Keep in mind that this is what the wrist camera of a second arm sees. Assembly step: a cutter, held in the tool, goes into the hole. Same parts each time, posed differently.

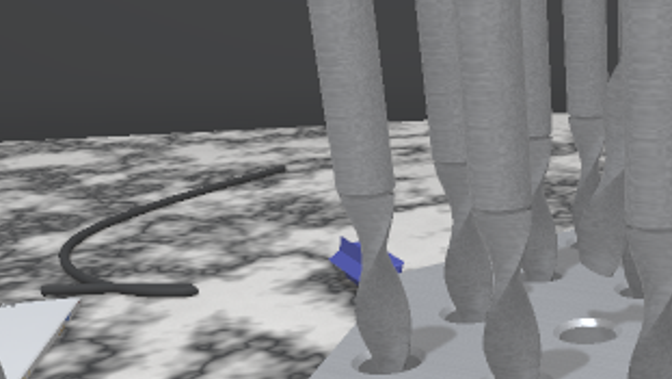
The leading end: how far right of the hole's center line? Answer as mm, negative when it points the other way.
2.2

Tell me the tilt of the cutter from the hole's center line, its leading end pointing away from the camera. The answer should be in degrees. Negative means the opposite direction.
3
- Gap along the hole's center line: 12.5 mm

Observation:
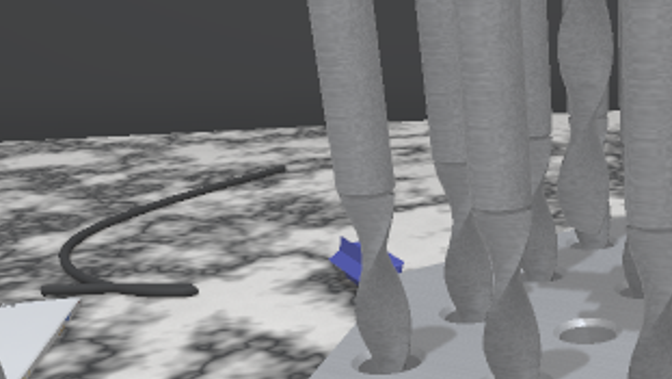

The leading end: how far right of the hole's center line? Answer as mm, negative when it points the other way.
-0.2

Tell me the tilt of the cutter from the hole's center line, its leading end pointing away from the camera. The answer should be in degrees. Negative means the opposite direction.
4
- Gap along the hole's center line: 22.1 mm

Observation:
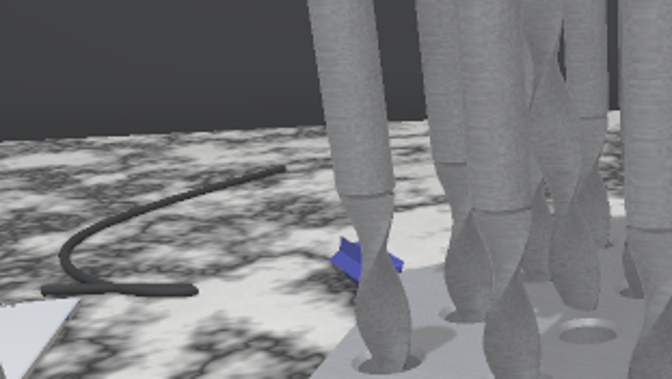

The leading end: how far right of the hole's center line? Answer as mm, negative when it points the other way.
-1.6

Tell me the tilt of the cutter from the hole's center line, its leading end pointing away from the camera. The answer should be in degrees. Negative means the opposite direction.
3
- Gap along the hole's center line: 5.8 mm

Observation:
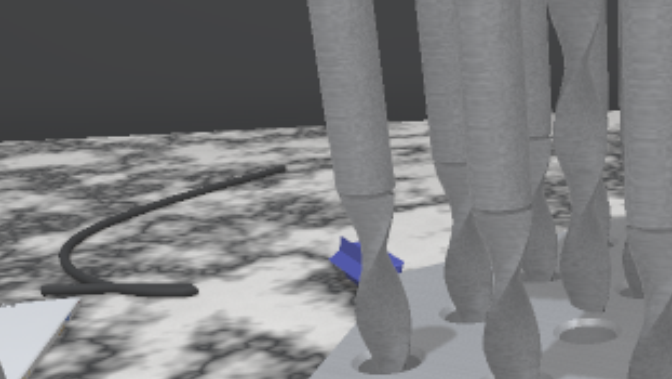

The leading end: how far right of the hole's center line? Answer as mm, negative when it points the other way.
0.1

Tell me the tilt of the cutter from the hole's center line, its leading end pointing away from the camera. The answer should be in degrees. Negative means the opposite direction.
0
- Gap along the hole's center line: 5.7 mm

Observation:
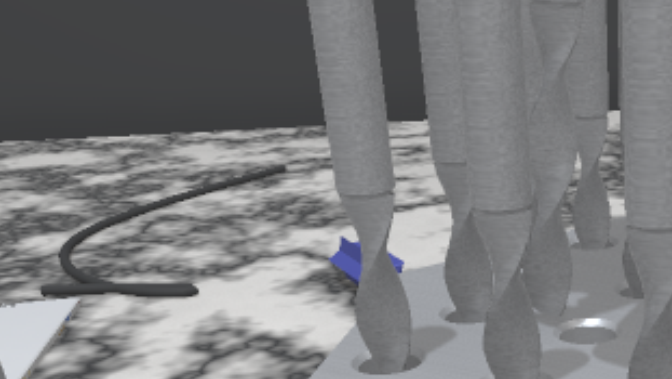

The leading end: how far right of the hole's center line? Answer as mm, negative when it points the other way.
-9.0
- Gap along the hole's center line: 3.0 mm

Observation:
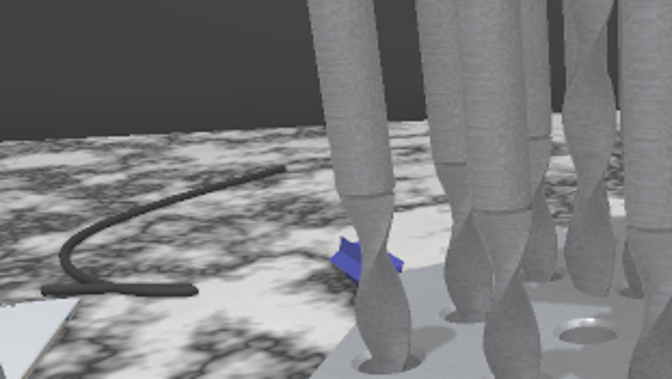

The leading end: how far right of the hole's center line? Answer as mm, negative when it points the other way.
0.8

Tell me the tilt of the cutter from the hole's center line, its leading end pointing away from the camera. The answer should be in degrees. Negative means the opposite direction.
3
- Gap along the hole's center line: 9.1 mm

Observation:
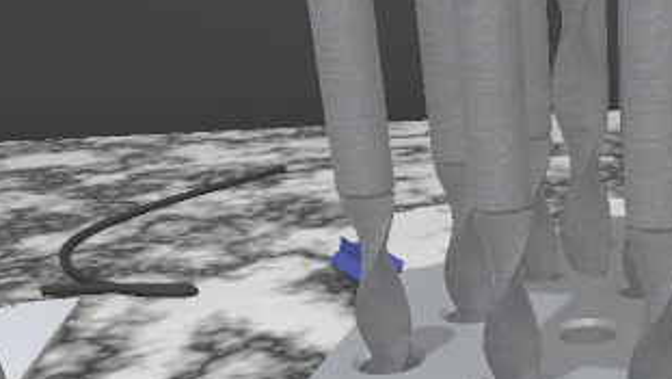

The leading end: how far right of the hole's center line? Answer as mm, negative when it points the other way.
0.3

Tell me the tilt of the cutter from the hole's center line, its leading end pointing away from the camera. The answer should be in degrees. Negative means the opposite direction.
1
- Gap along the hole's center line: 13.9 mm
